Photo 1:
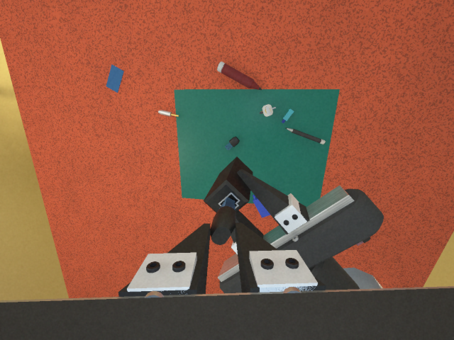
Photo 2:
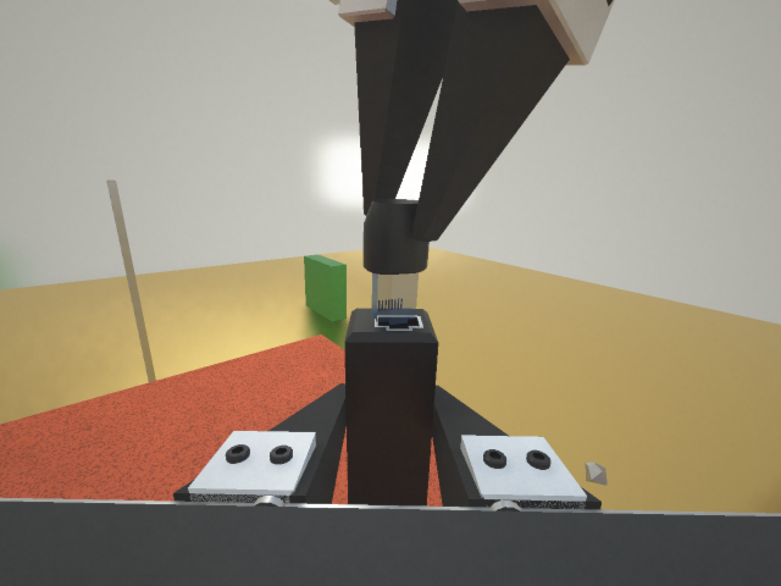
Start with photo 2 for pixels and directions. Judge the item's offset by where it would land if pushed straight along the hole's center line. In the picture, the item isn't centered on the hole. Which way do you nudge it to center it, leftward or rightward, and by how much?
Rightward, 1.5 mm
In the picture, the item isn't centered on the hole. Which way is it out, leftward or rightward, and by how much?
Leftward, 1.5 mm
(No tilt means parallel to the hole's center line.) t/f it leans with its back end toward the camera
true
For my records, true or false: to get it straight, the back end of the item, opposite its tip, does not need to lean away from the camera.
False
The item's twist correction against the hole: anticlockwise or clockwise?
The twist correction is clockwise.
